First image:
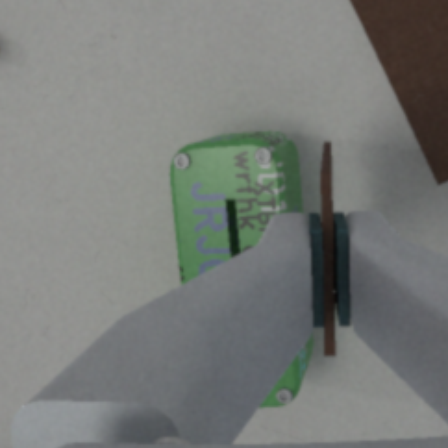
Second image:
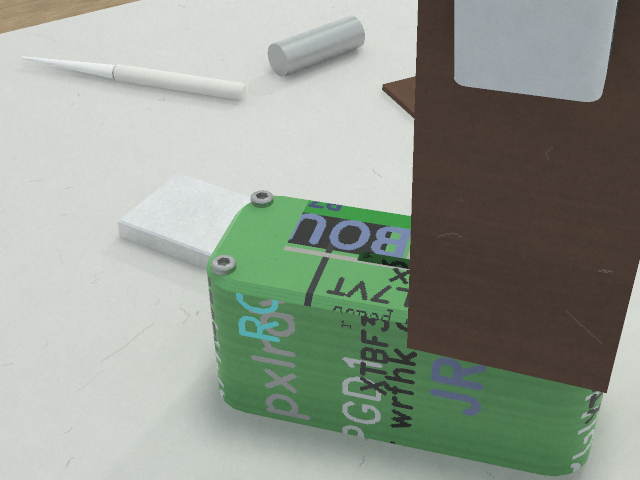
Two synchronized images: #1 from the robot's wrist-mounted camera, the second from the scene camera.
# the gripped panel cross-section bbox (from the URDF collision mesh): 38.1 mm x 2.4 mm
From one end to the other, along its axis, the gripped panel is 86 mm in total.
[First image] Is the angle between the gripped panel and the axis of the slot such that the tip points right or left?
left

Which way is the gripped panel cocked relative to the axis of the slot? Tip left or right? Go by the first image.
left

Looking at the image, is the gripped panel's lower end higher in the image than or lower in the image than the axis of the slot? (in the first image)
higher

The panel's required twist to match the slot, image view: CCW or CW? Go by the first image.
CCW

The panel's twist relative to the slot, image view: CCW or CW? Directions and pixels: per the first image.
CW

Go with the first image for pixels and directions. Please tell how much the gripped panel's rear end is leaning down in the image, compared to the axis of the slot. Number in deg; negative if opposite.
0
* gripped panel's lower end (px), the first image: (328, 203)
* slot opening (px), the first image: (235, 258)
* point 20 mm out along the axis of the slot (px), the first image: (222, 273)
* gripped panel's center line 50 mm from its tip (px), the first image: (328, 233)
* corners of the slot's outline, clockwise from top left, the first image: (225, 199), (235, 198), (246, 316), (236, 316)
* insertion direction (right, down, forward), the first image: [0.11, -0.11, 0.99]
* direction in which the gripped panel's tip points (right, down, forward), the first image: [0.01, -0.11, 0.99]
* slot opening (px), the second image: (444, 270)
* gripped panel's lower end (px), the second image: (505, 366)
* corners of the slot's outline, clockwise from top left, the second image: (360, 251), (533, 280), (532, 289), (356, 260)
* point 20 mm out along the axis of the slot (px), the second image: (450, 196)
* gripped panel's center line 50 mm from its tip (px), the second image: (533, 158)
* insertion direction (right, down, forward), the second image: [0.01, 0.79, 0.61]
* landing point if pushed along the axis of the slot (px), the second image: (502, 385)
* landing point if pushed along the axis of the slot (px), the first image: (330, 200)

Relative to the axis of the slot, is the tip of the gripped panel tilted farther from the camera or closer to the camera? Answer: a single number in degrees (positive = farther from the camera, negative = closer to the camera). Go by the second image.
5

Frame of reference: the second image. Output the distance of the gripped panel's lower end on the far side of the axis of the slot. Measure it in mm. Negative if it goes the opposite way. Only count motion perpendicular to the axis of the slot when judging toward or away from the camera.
-33.4

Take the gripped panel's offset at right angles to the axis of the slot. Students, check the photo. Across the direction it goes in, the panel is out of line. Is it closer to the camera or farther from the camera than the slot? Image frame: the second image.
Closer
